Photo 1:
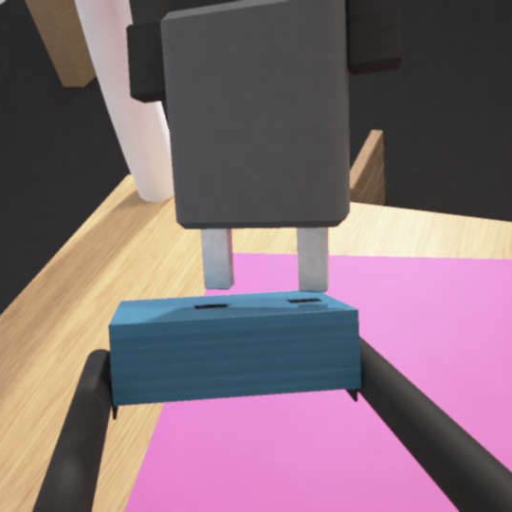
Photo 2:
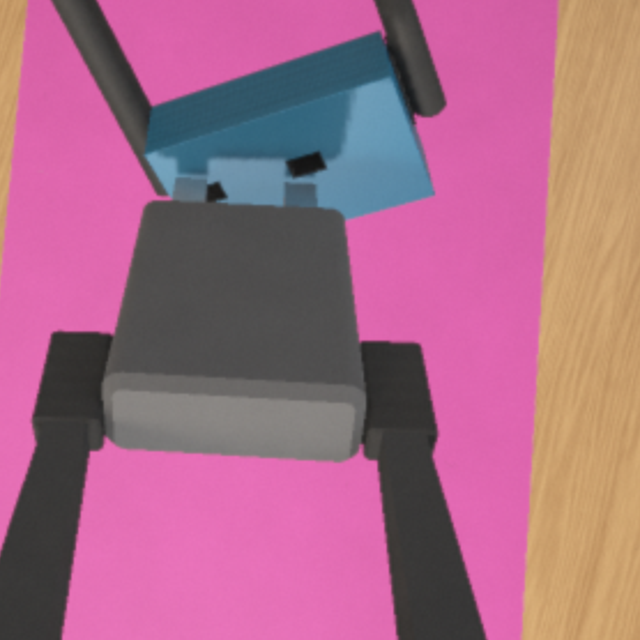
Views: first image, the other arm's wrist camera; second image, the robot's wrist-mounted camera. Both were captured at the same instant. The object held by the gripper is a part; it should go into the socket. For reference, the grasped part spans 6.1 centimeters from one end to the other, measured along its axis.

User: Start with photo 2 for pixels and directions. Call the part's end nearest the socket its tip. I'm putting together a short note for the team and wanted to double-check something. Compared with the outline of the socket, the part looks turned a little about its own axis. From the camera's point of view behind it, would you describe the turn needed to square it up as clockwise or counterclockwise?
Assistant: Counterclockwise
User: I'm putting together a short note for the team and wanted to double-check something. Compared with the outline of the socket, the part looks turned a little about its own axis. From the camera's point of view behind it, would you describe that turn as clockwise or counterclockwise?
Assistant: Clockwise
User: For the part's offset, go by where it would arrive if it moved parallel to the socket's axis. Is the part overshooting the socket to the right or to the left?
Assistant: left
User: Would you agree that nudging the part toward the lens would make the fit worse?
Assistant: Yes
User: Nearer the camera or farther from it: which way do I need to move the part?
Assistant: Farther from it.
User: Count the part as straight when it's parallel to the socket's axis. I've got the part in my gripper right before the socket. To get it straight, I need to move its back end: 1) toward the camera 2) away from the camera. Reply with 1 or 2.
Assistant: 2
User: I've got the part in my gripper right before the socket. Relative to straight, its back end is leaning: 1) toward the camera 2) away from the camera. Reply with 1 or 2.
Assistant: 1
